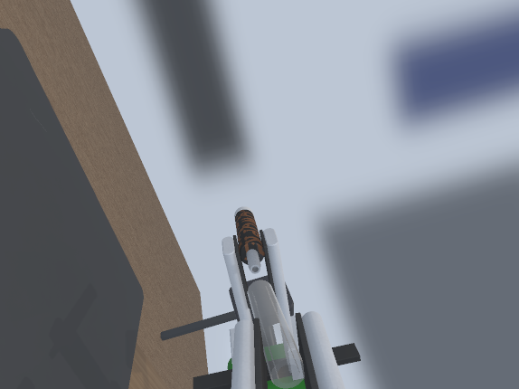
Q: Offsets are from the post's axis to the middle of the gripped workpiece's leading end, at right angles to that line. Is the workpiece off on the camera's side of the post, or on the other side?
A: the camera's side
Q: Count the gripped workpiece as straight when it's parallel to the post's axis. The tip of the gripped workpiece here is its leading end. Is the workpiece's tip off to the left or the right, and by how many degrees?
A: The left, 4°
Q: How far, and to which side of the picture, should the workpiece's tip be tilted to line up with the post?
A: 4° to the right
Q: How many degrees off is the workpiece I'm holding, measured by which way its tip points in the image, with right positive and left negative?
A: -4°
